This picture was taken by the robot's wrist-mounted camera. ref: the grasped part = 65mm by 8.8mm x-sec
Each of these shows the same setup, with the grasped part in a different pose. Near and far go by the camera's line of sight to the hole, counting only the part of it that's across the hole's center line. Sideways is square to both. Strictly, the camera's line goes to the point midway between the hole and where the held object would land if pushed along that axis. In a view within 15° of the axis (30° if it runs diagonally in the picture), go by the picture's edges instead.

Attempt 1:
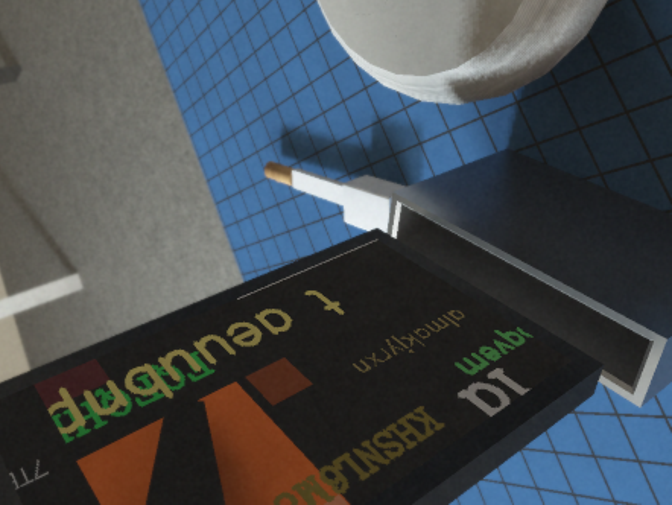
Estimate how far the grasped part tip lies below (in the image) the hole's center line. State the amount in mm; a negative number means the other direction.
0.0

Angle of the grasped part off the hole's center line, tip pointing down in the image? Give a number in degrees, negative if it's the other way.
0

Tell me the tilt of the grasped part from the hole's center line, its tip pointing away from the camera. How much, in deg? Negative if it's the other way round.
0

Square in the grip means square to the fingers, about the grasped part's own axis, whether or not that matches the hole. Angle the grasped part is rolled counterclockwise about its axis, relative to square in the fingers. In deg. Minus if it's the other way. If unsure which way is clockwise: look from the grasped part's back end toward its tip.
0

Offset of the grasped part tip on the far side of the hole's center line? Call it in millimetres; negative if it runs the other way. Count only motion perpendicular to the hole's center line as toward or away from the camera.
0.0
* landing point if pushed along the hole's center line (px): [498, 284]
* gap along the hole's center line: 11.6 mm

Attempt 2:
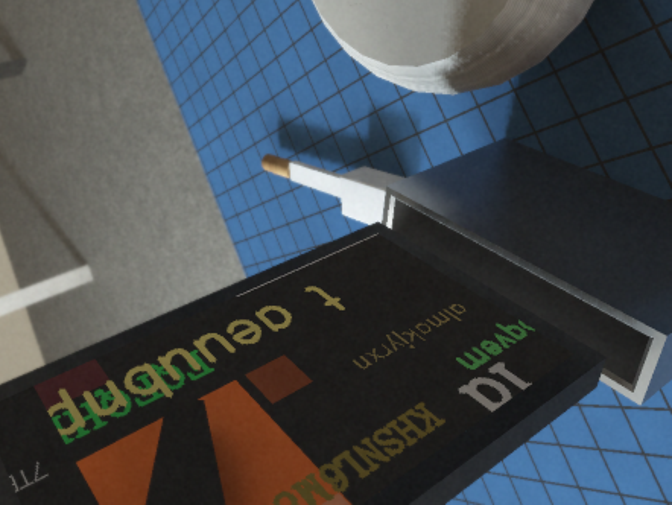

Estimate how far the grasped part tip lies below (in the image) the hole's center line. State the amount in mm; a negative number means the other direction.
0.1

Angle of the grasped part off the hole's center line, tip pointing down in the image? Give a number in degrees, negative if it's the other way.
0

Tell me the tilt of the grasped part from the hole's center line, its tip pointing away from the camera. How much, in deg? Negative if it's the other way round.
0

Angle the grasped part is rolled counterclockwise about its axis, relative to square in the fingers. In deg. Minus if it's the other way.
0

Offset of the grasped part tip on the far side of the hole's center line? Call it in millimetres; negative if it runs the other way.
1.8
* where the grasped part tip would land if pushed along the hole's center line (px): [490, 282]
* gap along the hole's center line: 7.2 mm

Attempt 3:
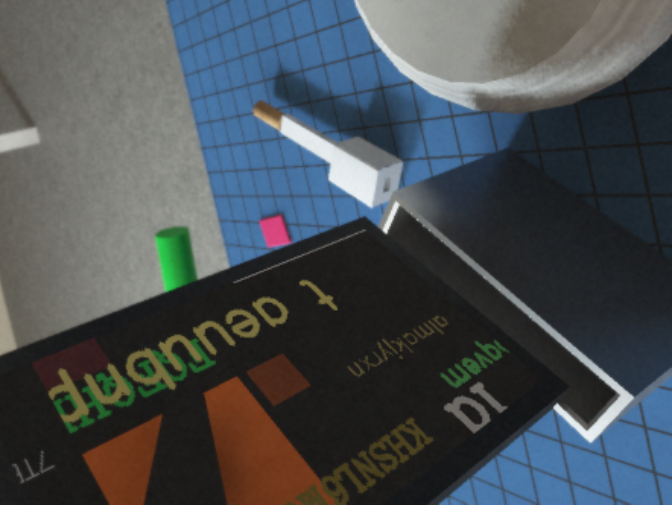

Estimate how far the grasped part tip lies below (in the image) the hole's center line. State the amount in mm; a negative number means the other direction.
-4.3

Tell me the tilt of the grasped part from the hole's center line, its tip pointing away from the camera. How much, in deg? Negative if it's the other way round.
5

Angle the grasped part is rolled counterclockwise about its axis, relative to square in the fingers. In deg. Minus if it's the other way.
-13
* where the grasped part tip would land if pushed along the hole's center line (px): [475, 288]
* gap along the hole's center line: 11.1 mm

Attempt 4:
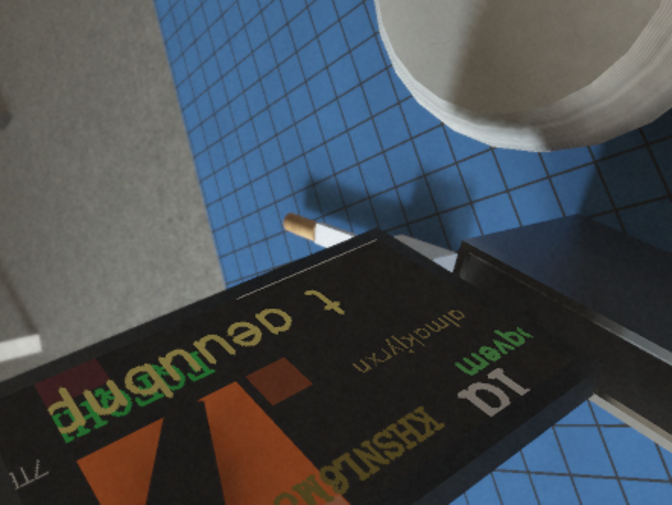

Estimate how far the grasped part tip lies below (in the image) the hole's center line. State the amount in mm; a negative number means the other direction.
-21.2

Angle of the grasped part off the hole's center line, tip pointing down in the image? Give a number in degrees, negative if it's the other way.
-7

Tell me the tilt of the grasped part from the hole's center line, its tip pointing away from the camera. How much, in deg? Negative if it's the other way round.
-6

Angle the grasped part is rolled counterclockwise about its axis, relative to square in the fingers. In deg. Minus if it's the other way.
0

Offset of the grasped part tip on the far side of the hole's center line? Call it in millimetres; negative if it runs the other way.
20.5
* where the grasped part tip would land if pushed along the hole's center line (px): [478, 297]
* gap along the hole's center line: 2.9 mm

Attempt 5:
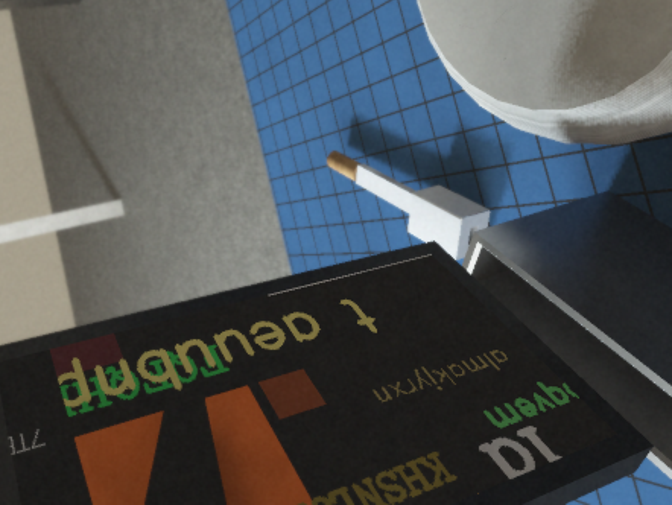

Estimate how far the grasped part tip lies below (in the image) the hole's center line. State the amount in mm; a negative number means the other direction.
-9.1

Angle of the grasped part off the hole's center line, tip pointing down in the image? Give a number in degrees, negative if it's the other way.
3

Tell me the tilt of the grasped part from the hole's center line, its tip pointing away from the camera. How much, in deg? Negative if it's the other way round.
-2

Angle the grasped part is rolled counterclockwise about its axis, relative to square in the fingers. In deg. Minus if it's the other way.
-7

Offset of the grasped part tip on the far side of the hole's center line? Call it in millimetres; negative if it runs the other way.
0.8
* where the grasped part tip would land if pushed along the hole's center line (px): [557, 324]
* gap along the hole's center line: 12.8 mm

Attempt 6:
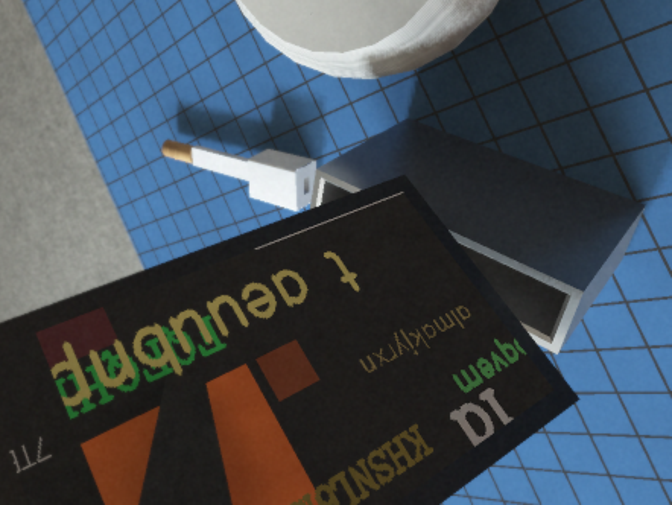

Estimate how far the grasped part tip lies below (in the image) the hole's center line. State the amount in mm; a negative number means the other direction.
14.2

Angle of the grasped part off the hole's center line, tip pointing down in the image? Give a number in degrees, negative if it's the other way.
11

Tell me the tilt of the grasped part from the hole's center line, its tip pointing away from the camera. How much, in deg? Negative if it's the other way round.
-6

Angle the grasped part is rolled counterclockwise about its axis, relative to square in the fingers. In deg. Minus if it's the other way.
-30

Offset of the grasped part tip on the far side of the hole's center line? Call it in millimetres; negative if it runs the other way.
-9.0
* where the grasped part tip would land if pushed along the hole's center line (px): [485, 273]
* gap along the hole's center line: 6.7 mm

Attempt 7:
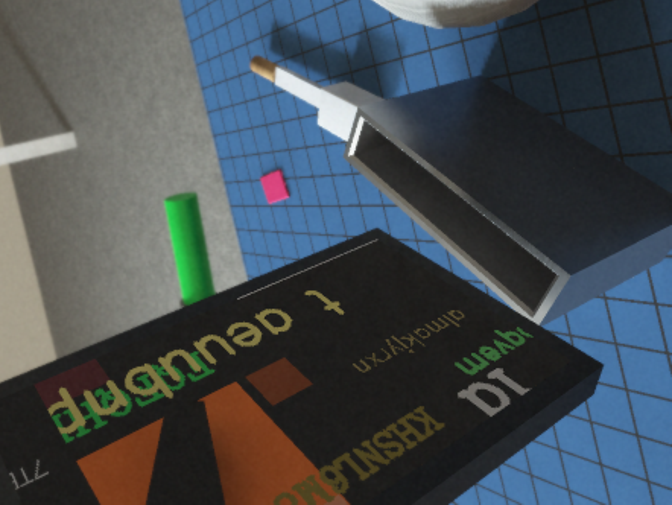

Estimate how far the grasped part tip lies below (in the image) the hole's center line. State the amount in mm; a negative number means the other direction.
25.5

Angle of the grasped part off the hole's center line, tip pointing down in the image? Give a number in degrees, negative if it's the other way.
-2

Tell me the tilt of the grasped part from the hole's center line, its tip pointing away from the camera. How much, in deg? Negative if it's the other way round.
3

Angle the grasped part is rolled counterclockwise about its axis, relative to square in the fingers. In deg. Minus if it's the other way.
0

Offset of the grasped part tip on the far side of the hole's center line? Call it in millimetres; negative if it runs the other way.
-5.9
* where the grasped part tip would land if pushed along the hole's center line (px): [498, 286]
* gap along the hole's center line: 10.7 mm

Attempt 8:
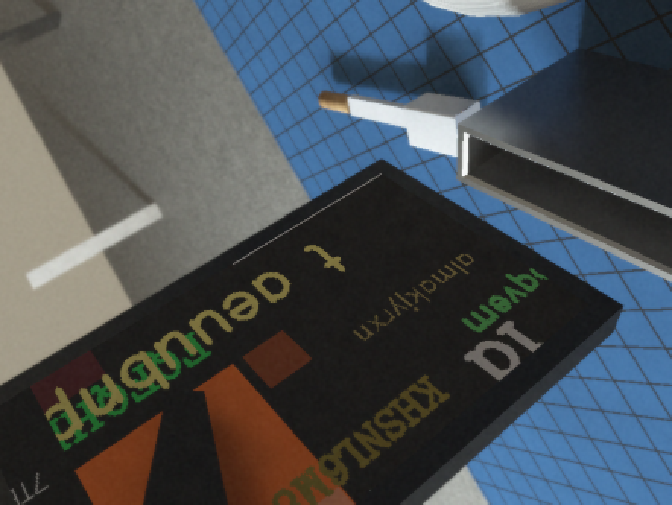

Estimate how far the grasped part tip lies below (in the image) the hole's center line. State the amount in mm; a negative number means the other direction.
-9.8

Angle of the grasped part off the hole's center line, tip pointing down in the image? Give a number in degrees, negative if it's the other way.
1

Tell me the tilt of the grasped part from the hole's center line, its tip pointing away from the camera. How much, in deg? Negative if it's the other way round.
1

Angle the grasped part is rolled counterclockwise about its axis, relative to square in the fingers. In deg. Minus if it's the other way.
-6

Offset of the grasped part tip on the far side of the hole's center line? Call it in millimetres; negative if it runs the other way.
2.1
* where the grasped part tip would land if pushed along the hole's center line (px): [551, 183]
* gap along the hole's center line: 26.9 mm
